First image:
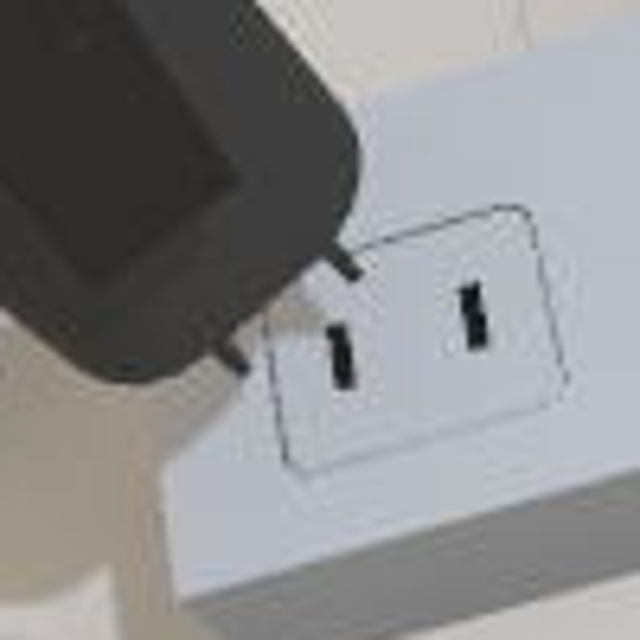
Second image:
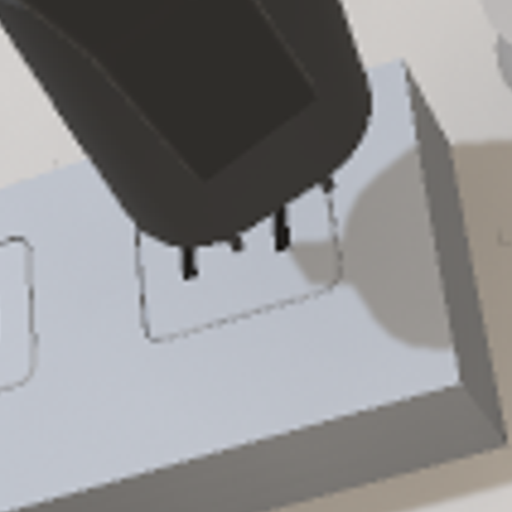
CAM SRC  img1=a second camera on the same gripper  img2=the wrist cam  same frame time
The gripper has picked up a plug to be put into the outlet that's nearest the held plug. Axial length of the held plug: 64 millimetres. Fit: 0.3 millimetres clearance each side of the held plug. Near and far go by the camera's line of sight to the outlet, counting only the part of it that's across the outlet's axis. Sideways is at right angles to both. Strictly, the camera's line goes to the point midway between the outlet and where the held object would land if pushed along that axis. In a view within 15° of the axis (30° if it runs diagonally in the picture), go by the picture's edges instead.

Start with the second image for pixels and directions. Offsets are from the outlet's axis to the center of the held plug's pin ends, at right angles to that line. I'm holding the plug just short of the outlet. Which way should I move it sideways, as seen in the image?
Left.

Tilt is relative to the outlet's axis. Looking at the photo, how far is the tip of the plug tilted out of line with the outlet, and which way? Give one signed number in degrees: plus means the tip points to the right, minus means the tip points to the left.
-6°

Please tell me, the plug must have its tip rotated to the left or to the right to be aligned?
To the right.

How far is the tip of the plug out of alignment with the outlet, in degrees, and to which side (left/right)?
6 degrees, left

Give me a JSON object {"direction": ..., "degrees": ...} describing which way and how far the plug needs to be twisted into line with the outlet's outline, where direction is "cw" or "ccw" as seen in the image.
{"direction": "cw", "degrees": 23}

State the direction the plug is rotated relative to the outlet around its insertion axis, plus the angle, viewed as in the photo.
counterclockwise, 23°

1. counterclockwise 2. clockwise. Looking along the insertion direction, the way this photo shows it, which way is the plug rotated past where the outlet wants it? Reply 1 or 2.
1
